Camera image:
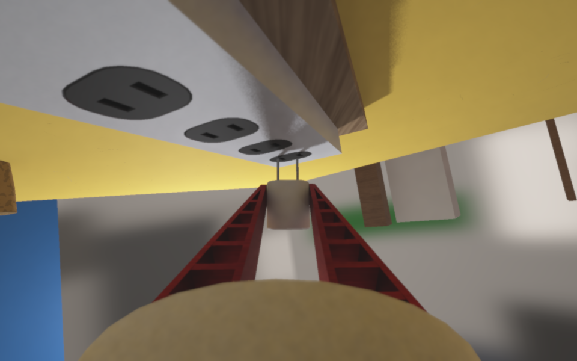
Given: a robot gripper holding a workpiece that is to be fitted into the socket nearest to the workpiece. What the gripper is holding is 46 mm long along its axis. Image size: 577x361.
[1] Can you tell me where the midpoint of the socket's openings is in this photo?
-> [290, 157]
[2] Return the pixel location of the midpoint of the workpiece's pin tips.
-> [287, 158]
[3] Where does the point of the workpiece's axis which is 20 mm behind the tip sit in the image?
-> [287, 188]
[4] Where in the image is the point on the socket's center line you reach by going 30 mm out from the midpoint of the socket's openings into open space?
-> [297, 200]
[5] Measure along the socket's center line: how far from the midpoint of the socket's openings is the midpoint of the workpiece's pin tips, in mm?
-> 2 mm
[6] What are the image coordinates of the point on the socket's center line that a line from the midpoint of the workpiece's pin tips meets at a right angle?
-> [291, 160]
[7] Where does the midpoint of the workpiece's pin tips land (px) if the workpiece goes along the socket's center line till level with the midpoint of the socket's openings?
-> [287, 155]
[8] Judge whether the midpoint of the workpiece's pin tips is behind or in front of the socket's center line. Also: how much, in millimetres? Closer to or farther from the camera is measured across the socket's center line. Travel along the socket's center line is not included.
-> Can't tell exactly from this view: somewhere between 9 mm in front and 6 mm behind. I'd look again from closer, or from another side.
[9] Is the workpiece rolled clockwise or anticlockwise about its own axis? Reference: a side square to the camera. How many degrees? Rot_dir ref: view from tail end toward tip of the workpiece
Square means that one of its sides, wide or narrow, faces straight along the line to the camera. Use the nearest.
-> 1° anticlockwise
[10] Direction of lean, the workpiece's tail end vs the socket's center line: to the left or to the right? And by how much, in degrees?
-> 8° left
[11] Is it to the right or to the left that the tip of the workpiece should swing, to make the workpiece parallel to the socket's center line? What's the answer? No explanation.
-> left
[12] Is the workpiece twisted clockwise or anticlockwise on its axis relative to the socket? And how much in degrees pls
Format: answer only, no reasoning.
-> 22° clockwise
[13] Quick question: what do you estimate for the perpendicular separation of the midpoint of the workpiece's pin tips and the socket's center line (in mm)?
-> 6
